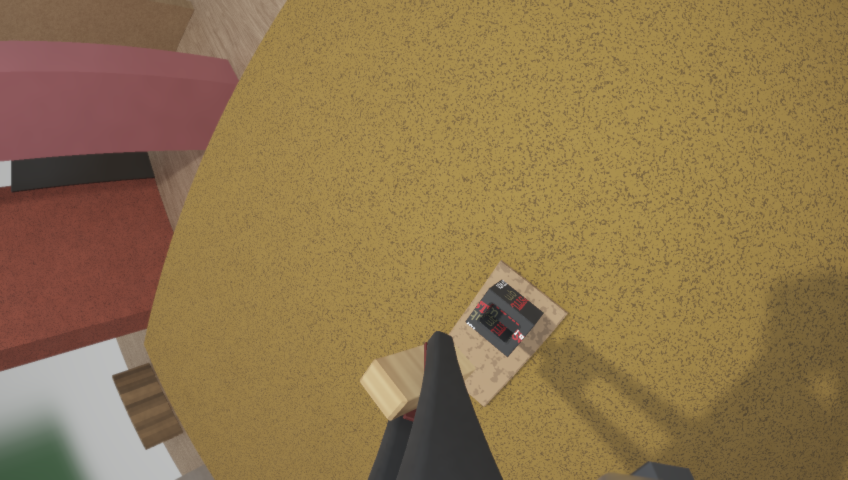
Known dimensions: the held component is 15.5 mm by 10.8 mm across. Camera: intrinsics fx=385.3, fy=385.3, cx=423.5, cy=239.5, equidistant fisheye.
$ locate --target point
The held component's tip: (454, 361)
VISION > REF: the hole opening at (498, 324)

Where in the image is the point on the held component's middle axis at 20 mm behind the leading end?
(419, 376)
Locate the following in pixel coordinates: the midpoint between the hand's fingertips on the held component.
(423, 358)
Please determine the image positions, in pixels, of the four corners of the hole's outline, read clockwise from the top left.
(491, 303), (519, 326), (505, 344), (477, 321)
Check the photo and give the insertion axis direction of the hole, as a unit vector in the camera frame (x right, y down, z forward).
[0.51, -0.14, 0.85]
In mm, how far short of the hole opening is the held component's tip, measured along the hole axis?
42 mm
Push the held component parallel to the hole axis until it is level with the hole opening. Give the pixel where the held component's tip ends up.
(496, 322)
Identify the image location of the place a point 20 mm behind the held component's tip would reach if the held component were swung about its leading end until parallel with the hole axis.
(425, 386)
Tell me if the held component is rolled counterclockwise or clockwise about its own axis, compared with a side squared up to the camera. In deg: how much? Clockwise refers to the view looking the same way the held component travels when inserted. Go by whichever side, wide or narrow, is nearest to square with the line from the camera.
21.8 degrees counterclockwise
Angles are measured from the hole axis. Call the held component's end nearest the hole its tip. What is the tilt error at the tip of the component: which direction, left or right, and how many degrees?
Right, 7.3°
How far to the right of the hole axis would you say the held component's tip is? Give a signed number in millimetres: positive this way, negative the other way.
-1
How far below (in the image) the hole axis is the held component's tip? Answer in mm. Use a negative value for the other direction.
0
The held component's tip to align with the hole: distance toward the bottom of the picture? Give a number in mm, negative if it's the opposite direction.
0
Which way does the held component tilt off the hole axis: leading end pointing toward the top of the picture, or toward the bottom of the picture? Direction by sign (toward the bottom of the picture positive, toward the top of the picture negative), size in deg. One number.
8.6
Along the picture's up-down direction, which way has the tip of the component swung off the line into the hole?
Downward
